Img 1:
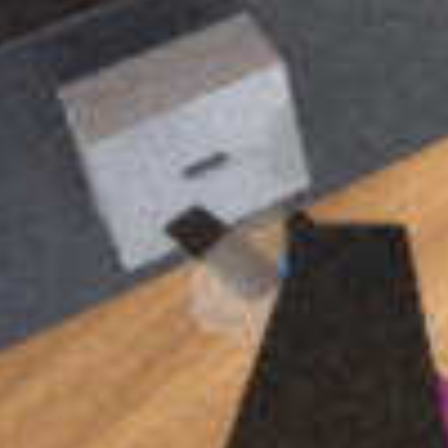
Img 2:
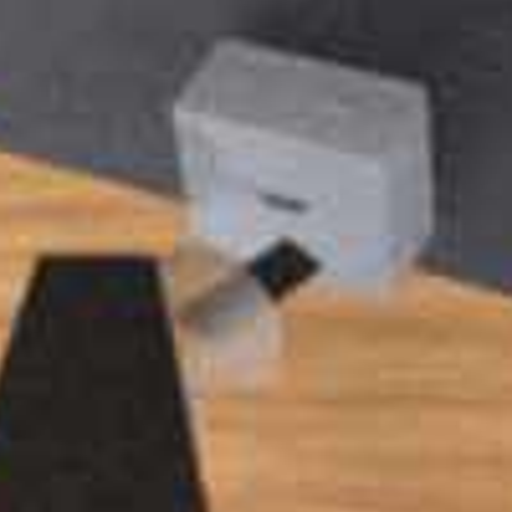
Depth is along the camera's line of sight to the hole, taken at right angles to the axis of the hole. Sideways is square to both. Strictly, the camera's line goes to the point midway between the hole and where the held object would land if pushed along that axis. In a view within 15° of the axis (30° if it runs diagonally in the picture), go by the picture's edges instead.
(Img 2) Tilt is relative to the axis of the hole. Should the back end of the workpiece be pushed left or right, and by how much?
Right, 20°
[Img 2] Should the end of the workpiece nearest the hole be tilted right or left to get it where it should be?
left
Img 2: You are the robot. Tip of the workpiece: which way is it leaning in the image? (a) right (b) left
a
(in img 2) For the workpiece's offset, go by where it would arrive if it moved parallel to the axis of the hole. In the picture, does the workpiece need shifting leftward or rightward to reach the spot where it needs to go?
It needs shifting leftward.
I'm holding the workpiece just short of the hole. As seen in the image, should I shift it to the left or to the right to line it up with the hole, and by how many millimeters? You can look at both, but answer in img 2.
To the left, 3.0 mm
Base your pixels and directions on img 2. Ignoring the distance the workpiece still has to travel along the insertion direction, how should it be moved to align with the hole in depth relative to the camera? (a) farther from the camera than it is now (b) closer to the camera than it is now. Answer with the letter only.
a
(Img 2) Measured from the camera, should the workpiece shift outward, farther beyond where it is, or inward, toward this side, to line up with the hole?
Outward
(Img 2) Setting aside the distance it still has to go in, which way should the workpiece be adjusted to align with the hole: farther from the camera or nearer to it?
Farther
